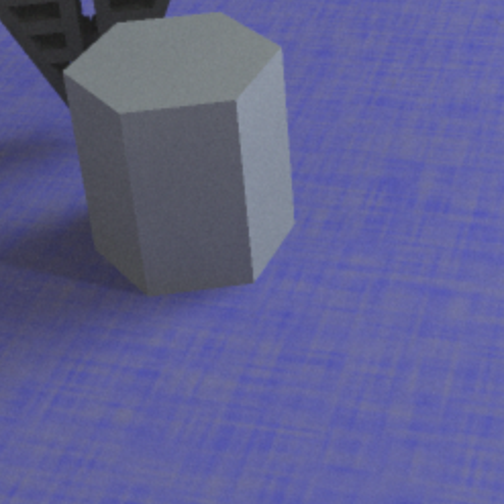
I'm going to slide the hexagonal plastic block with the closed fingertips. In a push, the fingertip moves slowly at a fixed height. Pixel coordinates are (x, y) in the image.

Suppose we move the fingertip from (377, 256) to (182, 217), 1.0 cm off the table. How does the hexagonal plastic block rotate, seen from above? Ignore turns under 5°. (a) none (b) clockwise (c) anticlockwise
b

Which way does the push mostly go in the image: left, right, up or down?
left
